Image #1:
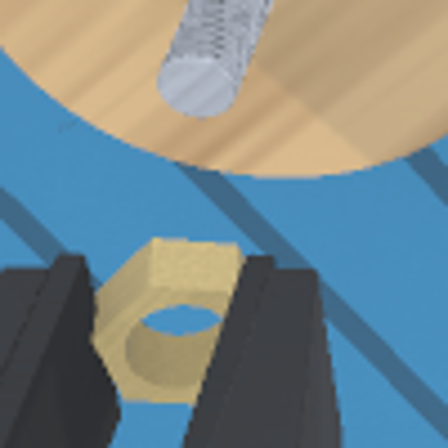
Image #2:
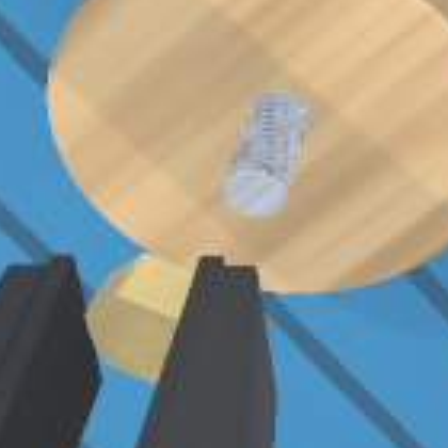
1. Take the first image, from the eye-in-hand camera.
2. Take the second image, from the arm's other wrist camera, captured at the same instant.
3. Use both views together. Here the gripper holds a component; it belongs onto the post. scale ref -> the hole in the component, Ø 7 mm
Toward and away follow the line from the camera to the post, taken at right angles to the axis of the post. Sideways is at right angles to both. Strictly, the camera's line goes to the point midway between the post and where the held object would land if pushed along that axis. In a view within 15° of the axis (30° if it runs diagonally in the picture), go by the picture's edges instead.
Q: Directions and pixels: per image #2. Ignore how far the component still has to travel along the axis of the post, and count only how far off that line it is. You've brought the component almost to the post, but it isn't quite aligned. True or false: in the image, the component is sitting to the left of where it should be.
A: True

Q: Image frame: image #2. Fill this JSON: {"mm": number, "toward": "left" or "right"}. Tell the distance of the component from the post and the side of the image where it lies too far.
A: {"mm": 4, "toward": "left"}

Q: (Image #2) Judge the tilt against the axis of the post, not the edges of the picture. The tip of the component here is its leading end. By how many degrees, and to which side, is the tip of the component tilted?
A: 11.6° to the right

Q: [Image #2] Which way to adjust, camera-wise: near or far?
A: Far.

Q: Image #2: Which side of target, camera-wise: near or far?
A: Near.

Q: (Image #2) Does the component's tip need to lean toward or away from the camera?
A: It needs to lean away from the camera.

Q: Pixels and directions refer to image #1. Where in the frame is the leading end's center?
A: (182, 294)

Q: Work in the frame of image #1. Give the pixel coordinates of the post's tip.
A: (196, 88)

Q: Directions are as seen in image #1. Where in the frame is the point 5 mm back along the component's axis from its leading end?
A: (180, 346)

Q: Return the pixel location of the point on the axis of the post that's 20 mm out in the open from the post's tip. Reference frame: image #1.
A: (115, 287)

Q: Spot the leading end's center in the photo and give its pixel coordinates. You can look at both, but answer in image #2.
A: (170, 296)

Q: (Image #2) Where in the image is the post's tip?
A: (253, 195)

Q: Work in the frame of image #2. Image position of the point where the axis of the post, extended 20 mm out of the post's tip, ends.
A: (202, 356)

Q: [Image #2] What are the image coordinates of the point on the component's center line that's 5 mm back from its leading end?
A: (141, 341)

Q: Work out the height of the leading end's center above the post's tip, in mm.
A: 17

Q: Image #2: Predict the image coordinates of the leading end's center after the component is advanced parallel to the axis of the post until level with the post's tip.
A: (216, 164)

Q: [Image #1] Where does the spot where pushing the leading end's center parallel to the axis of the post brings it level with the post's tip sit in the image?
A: (243, 128)

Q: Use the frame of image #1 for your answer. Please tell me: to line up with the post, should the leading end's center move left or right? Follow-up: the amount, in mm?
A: 4 mm left

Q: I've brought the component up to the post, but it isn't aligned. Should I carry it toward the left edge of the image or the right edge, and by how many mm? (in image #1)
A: The left edge, 4 mm

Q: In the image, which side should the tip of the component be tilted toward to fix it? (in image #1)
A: Right

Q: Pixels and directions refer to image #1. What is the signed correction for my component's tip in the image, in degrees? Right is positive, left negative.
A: 11.2°
